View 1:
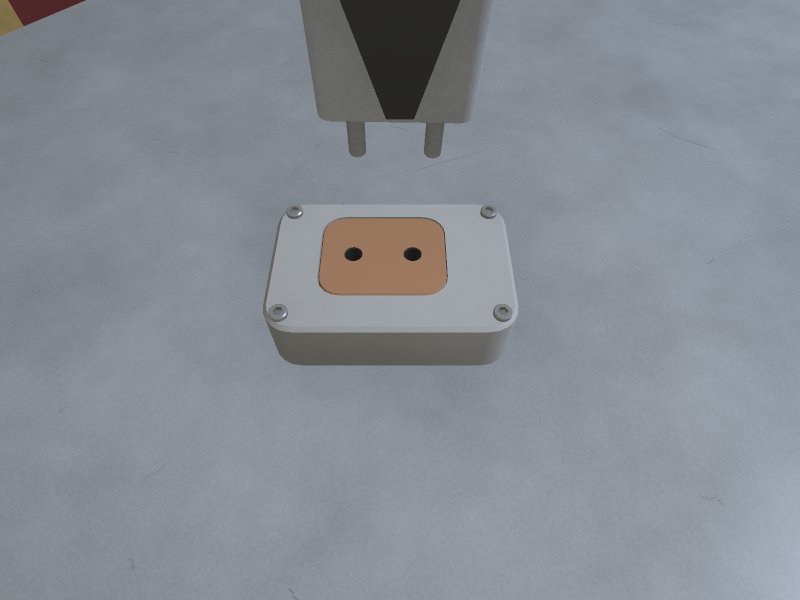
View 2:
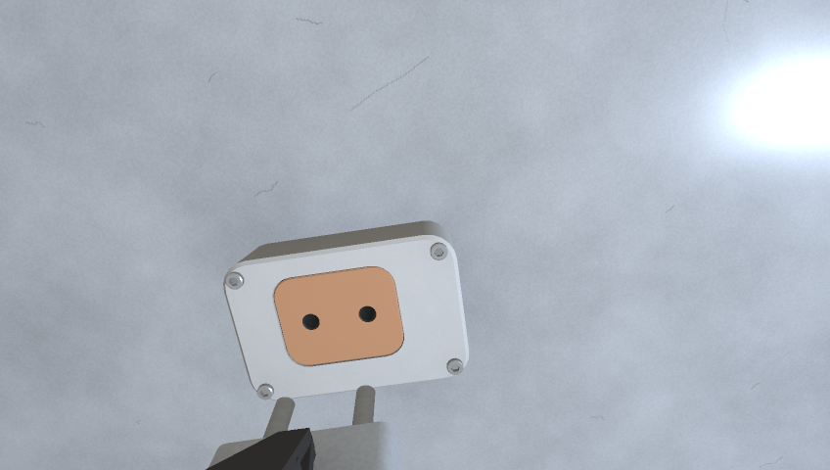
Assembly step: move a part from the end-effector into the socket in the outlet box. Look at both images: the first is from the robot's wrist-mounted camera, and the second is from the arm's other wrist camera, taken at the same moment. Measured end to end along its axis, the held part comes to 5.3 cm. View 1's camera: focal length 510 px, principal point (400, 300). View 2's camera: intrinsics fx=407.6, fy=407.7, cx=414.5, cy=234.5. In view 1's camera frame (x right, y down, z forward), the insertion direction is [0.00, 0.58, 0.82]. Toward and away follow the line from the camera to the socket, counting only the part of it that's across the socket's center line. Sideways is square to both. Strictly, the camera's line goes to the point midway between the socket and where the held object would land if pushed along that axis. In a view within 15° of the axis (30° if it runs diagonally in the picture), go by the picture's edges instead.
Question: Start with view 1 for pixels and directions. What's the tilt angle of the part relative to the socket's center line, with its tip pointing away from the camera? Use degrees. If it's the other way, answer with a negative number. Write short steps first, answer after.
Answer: If it were straight, the part would be seen about 51° from end-on
It's seen about 44° from end-on
Its tail end leans 51 - 44 = 7° towards the camera, so its tip points away from the camera
Answer: 7

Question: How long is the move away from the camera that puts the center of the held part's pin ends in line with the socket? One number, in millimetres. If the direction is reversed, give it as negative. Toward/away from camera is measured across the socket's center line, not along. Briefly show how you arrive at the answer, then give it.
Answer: View 1: tip at (394, 152), socket at (383, 254)
View 2: tip at (326, 396), socket at (339, 318)
Let g be the gap along the axis, d the offset away from view 1's camera, and s the offset to the right in view 1
s ≈ 4.1 mm
In view 1 it looks 25.6 mm out along the axis: 0.65 g + 0.76 d - 0.01 s = 25.6
In view 2 it looks 17.7 mm out along the axis: 0.47 g - 0.74 d - 0.48 s = 17.7
Solving: g = 40.5 mm, d = -0.9 mm
Answer: 0.9

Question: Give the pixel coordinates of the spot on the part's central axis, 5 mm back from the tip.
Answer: (395, 138)

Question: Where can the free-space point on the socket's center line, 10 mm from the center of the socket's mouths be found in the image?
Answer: (382, 232)

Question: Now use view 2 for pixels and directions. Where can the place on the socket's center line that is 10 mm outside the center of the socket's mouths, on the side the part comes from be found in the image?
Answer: (333, 332)

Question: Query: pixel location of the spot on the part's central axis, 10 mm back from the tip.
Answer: (318, 431)

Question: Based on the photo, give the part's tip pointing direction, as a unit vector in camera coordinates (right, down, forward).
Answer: [-0.04, -0.37, 0.93]

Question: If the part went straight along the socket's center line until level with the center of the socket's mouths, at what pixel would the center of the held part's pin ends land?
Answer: (352, 318)

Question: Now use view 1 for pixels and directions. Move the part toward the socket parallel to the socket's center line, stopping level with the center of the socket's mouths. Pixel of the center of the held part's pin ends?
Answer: (396, 255)
